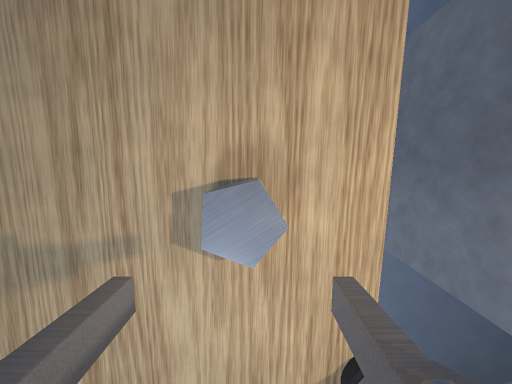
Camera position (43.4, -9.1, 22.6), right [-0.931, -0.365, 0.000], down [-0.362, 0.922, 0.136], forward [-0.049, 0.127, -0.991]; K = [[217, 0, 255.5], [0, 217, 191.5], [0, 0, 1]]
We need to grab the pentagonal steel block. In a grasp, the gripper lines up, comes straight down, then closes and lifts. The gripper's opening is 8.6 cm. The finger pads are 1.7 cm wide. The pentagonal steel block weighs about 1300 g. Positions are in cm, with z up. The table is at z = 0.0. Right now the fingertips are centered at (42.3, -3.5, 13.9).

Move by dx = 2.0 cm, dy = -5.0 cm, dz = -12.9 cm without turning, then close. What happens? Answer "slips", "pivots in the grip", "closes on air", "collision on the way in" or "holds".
closes on air

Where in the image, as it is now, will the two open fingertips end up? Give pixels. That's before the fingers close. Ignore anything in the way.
(201, 165) and (288, 165)

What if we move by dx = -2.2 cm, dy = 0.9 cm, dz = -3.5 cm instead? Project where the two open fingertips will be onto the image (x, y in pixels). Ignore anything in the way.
(198, 284) and (339, 284)

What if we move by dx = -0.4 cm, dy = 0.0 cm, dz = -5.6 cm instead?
(185, 248) and (309, 248)

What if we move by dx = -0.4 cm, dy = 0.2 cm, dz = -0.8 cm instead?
(150, 290) and (332, 290)

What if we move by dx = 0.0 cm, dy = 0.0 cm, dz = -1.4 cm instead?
(150, 277) and (322, 277)

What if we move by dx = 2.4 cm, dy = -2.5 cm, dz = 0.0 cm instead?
(96, 223) and (303, 223)

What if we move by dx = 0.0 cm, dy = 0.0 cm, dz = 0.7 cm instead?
(125, 305) and (337, 304)

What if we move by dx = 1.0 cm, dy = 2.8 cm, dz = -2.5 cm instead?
(127, 304) and (280, 304)

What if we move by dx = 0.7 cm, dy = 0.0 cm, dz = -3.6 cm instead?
(157, 254) and (301, 254)
